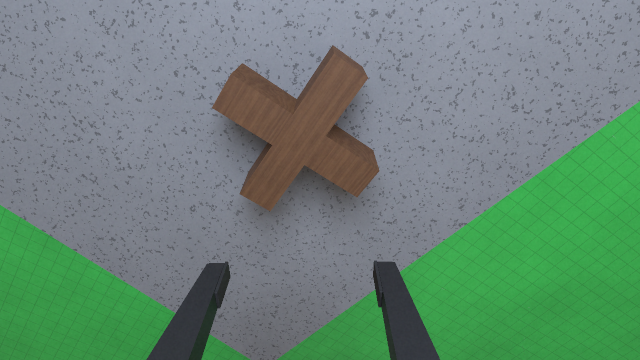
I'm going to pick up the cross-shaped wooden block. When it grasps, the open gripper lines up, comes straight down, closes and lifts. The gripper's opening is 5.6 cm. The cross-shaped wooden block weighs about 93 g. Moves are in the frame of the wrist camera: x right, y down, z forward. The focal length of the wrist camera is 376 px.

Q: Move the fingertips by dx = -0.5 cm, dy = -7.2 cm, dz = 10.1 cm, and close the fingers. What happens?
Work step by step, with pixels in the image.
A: Open fingertips: [259, 123] and [344, 122]
Their height above the table: 1.3 cm
Way in: a finger hits the cross-shaped wooden block at [253, 133].
Answer: A finger hits the cross-shaped wooden block on the way in.

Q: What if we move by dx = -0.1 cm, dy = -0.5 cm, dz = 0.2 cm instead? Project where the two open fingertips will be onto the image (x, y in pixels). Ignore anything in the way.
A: [228, 256] and [370, 255]

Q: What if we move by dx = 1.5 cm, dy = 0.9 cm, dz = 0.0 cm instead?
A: [267, 292] and [411, 291]
